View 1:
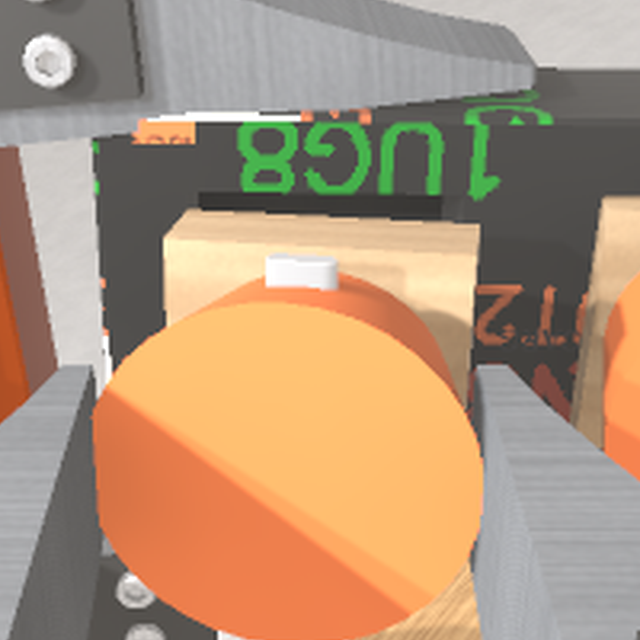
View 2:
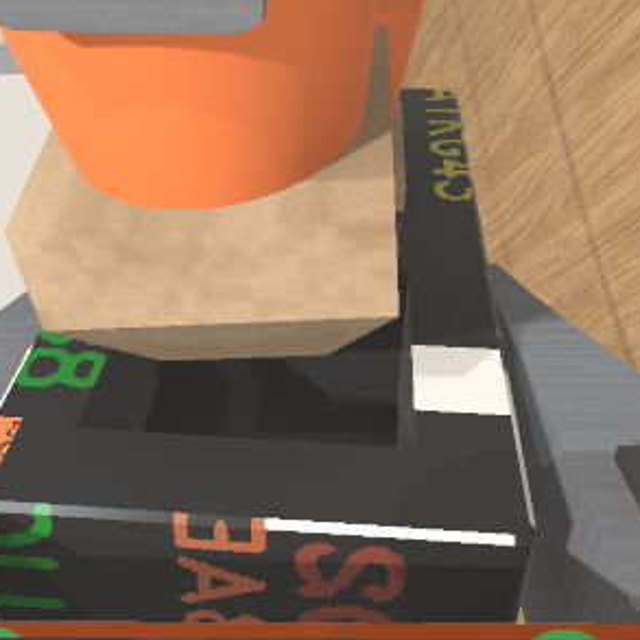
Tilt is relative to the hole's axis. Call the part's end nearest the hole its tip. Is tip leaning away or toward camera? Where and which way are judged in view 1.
away
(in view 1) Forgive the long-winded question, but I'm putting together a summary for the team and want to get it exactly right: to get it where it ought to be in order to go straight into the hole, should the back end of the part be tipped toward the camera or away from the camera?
Away
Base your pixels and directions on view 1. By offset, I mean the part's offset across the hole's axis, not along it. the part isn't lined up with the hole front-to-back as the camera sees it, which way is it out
forward, toward the camera
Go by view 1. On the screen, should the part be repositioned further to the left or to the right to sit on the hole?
It should be repositioned further to the left.
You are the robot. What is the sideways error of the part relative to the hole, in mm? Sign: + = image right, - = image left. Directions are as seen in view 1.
+2.0 mm
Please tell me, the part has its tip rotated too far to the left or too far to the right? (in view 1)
Too far to the right.
